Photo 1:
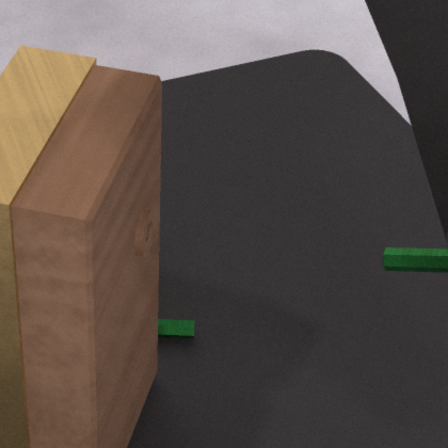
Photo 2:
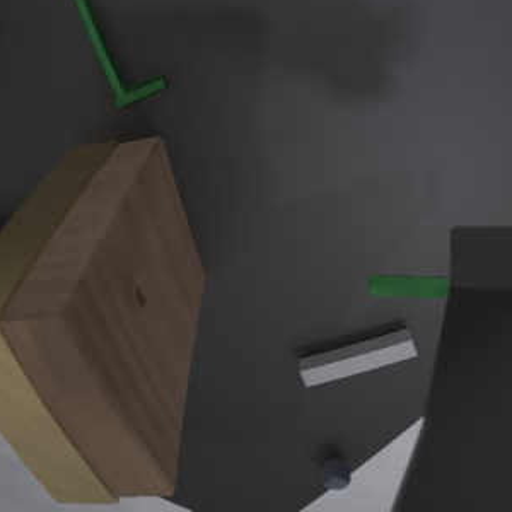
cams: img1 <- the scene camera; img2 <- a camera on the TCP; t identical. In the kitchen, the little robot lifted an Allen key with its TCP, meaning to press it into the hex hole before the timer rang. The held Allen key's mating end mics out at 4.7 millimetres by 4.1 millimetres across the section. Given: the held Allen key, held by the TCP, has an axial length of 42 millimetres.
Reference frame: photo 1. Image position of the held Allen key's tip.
(384, 259)
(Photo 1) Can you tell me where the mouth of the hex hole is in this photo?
(149, 233)
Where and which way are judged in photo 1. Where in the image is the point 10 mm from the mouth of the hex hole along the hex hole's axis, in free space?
(194, 241)
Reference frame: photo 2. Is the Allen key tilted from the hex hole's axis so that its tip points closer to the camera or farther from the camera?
Farther
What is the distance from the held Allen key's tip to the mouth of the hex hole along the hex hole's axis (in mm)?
49.8
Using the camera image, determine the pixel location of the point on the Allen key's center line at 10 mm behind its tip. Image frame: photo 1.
(433, 260)
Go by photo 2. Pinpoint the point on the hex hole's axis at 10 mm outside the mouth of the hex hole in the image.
(183, 289)
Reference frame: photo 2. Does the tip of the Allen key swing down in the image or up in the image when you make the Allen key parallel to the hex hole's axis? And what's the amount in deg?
14 degrees down
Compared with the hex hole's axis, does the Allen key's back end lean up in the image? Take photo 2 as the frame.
No
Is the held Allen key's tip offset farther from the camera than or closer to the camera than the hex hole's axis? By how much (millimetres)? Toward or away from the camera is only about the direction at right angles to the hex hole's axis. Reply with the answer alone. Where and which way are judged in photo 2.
4.1 mm closer
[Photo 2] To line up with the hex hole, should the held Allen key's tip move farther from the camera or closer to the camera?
Farther
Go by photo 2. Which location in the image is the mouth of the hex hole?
(141, 295)
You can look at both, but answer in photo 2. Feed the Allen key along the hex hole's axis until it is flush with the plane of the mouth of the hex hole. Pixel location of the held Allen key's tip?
(139, 322)
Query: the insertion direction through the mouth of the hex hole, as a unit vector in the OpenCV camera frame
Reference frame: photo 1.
[-0.97, -0.19, 0.14]
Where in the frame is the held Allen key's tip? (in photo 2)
(369, 284)
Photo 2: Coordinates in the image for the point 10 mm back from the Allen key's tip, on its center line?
(419, 286)
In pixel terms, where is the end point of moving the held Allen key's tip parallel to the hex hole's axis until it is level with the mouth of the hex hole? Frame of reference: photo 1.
(146, 215)
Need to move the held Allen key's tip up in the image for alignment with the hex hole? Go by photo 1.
No
